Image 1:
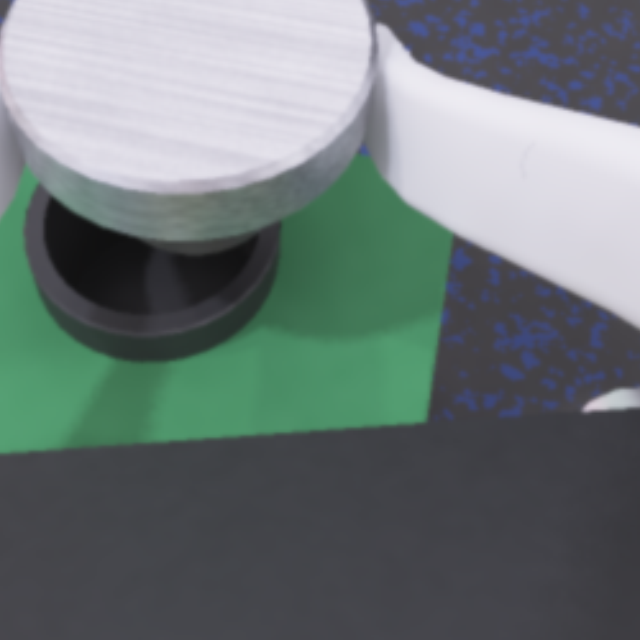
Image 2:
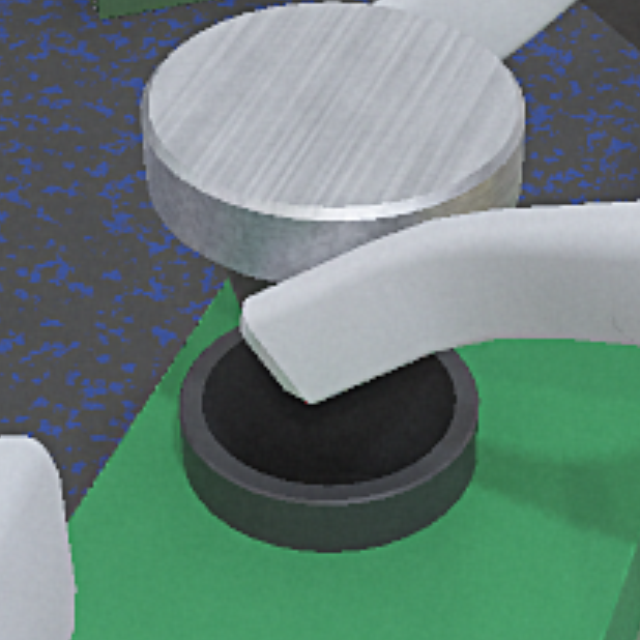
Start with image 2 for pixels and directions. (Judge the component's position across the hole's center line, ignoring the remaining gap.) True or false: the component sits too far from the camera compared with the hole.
True

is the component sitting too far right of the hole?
yes

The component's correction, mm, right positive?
-1.2 mm

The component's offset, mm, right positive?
1.2 mm
